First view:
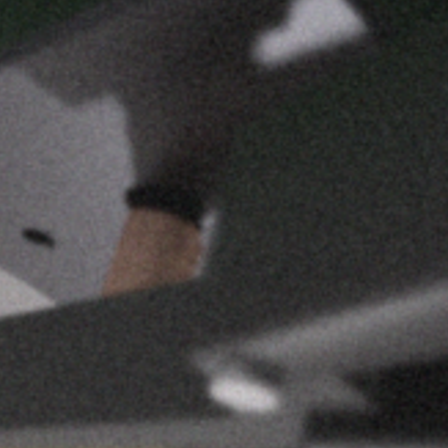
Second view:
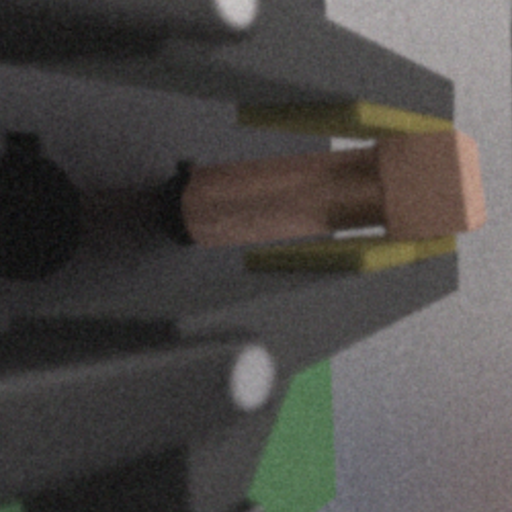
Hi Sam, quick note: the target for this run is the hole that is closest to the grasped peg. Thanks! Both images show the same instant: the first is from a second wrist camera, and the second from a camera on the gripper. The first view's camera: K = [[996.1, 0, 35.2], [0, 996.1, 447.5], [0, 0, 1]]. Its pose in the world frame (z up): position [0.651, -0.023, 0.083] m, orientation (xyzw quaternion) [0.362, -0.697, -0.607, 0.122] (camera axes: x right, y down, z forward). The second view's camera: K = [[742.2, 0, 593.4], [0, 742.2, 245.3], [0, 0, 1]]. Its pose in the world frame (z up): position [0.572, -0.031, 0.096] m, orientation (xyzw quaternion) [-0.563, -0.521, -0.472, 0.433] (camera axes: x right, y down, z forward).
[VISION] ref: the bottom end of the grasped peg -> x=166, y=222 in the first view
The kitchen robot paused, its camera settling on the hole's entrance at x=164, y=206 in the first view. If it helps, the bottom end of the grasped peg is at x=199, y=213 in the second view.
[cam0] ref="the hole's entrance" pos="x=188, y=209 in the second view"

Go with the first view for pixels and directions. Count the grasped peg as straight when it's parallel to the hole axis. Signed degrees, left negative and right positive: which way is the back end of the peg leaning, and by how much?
-4°
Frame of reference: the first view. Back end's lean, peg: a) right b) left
b
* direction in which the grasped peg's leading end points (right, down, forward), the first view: [0.33, -0.95, 0.00]
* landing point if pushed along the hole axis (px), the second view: x=180, y=213
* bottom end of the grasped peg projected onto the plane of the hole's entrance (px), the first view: x=171, y=202
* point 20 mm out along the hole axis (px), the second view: x=319, y=208
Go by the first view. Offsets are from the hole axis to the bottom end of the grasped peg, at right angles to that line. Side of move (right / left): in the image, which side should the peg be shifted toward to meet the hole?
Left
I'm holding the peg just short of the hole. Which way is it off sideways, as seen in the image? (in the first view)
Right.
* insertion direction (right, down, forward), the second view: [-0.98, 0.00, 0.18]
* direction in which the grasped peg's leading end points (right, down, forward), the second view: [-0.99, 0.12, -0.03]
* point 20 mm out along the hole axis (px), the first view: x=124, y=352
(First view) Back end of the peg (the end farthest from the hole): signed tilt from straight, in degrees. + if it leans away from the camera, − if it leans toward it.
13°
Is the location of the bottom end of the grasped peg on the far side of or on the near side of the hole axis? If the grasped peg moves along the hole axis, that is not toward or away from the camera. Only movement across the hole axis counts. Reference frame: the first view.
near side
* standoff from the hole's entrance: 2.9 mm
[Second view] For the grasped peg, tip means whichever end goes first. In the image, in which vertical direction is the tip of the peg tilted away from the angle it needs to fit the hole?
Down
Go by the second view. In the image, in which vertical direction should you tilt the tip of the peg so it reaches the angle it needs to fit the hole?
Up
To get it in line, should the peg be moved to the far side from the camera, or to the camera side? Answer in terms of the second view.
To the far side from the camera, 1.5 mm.
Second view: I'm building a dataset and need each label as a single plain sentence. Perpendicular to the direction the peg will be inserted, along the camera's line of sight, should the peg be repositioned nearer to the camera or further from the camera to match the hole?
It should be repositioned further from the camera.
